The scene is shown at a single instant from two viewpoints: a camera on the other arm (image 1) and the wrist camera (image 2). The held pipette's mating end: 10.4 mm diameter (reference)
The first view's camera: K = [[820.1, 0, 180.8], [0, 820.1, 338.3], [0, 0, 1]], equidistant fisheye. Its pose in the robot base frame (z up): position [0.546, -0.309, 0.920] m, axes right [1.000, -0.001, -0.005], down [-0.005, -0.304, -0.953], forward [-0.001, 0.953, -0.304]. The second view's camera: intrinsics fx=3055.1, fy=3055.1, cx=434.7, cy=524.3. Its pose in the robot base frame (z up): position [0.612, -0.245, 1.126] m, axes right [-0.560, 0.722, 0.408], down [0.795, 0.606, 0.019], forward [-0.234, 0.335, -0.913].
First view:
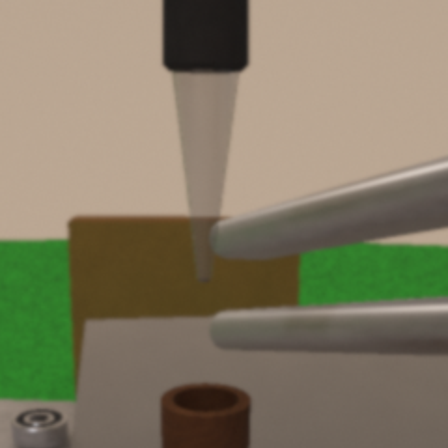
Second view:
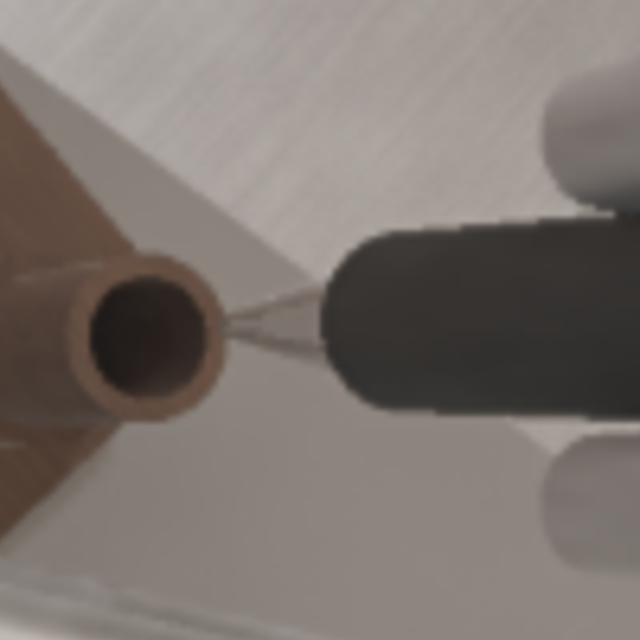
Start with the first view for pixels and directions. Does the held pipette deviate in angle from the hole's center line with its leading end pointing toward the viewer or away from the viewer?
Toward
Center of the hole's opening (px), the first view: [205, 399]
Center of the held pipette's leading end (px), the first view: [204, 280]
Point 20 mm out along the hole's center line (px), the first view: [206, 281]
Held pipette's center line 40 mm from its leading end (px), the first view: [205, 25]
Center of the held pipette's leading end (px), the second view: [229, 325]
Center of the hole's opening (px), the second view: [148, 337]
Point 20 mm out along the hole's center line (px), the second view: [226, 328]
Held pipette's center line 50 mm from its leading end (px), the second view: [504, 319]
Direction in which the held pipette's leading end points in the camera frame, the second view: [-0.43, -0.05, 0.90]
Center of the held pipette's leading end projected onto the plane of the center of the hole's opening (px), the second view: [150, 334]
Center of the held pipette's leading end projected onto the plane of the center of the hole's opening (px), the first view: [203, 399]
